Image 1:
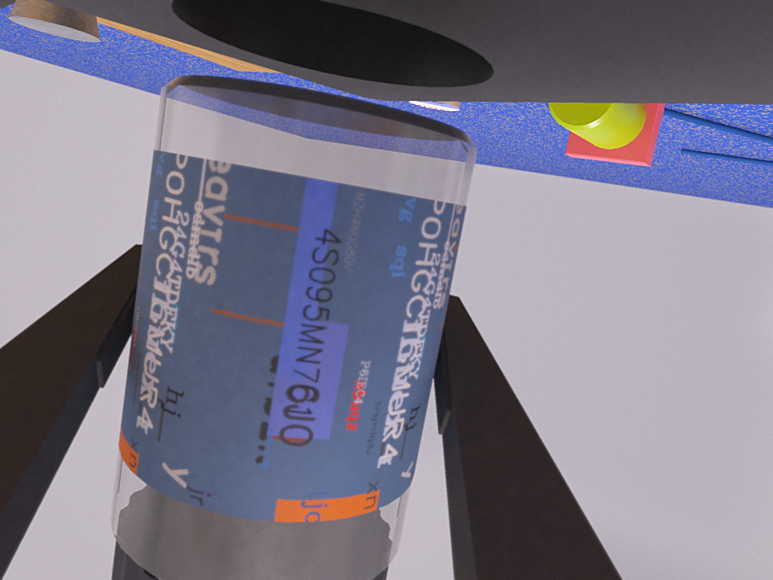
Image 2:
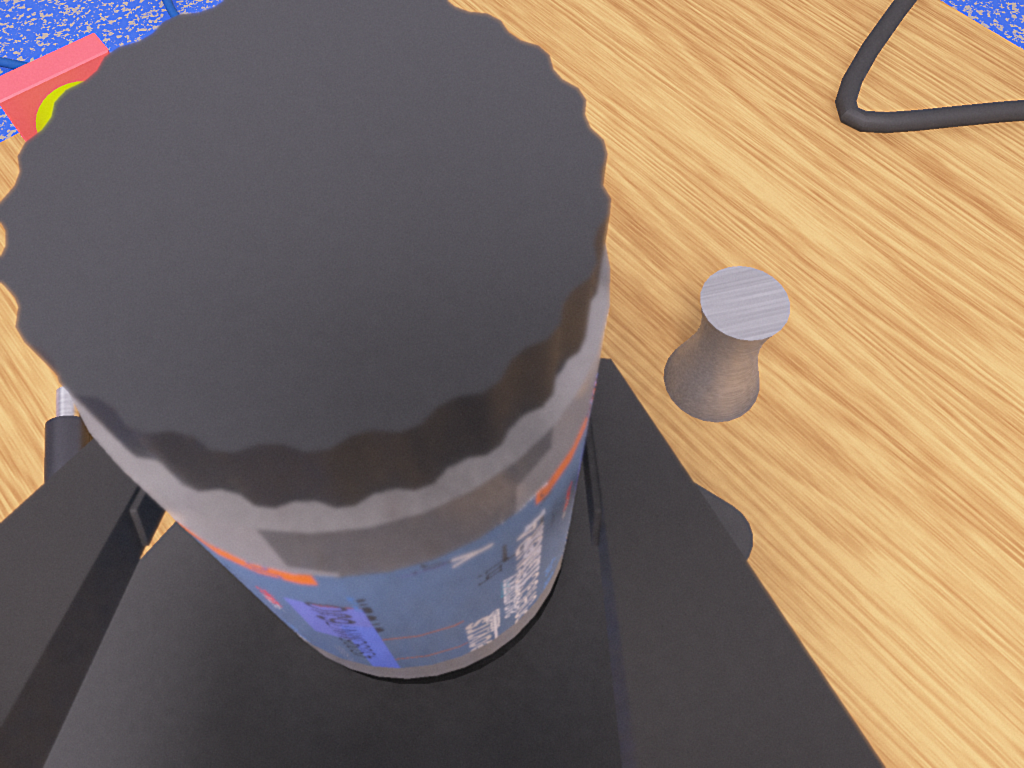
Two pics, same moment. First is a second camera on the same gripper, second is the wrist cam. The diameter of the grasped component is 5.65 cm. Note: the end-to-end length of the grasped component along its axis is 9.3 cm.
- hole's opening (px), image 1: (336, 48)
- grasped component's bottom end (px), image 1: (326, 112)
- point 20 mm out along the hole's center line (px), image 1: (319, 158)
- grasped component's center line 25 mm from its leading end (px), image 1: (304, 247)
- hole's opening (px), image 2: (421, 533)
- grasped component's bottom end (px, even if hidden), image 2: (415, 521)
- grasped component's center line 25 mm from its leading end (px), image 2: (399, 470)
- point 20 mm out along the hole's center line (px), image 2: (410, 497)
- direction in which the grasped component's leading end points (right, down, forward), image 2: [0.00, 0.48, 0.88]
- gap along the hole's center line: 1.17 cm
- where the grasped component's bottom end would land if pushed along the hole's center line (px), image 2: (421, 541)
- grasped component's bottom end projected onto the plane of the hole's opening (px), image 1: (336, 46)
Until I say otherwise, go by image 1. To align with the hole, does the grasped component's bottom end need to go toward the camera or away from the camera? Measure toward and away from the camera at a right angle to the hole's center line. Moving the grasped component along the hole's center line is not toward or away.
away
